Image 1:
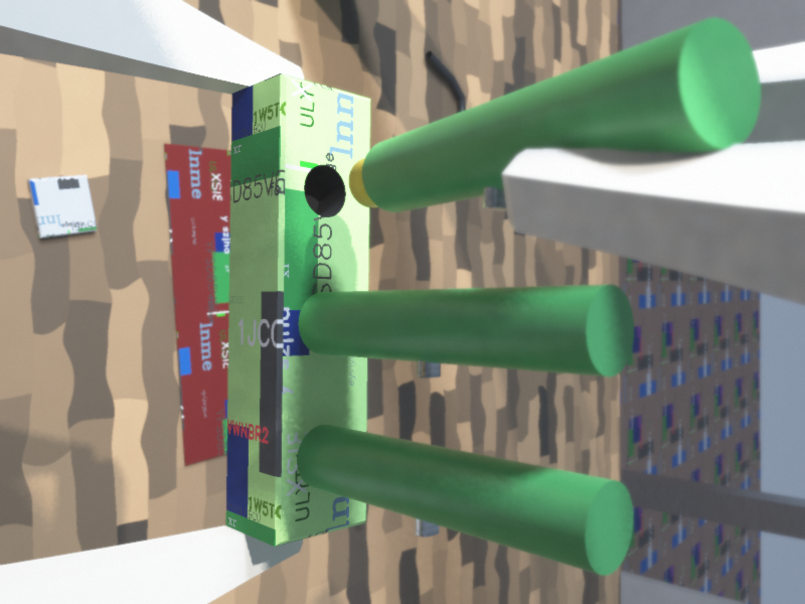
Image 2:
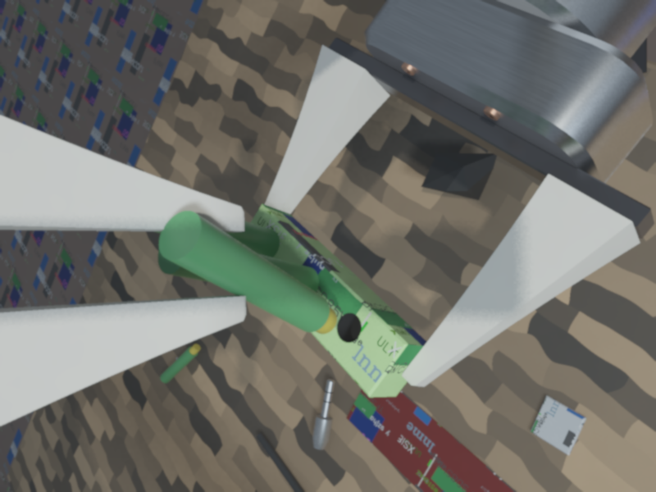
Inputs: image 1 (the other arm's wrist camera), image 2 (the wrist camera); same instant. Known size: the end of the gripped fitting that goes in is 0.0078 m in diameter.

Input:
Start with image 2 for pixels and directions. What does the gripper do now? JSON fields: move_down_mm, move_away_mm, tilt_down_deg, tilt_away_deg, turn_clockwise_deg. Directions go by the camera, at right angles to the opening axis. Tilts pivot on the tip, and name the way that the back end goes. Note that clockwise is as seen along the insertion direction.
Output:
{"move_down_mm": 1.0, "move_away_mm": 0.2, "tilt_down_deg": 12, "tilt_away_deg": 6, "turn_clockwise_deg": 0}
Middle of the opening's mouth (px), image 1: (325, 191)
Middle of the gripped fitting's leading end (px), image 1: (369, 183)
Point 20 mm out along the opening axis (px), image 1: (406, 175)
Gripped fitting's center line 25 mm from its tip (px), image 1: (462, 157)
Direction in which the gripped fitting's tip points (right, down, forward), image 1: [-0.51, -0.01, 0.86]
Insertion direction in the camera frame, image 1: [-0.69, 0.01, 0.72]
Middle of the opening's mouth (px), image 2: (349, 327)
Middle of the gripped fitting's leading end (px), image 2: (325, 320)
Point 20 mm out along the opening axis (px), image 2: (308, 322)
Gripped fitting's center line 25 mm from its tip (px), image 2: (278, 293)
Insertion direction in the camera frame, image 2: [0.59, 0.19, 0.79]
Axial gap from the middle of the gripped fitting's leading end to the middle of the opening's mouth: 12.5 mm
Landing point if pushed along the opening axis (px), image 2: (349, 324)
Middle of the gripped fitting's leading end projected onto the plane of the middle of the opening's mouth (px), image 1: (321, 192)

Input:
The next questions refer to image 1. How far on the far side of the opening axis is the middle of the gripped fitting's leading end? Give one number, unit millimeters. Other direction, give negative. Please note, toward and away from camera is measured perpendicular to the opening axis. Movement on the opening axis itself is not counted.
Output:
-1.0

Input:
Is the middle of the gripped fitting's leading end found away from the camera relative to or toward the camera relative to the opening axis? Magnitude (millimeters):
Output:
1.0 mm toward
